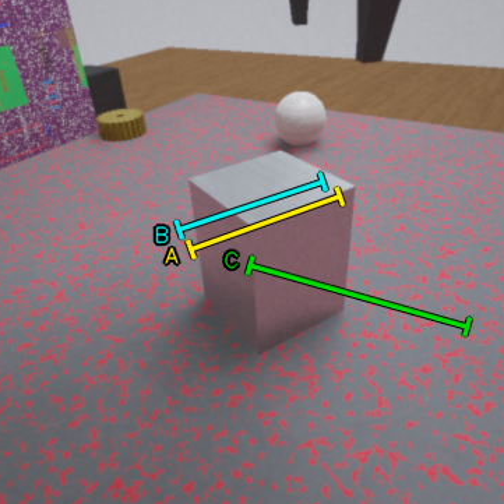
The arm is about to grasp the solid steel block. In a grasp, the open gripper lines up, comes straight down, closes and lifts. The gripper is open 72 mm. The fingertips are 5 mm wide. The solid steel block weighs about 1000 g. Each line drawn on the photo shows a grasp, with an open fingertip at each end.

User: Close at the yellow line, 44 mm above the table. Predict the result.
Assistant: It's held firmly, and lifts cleanly.
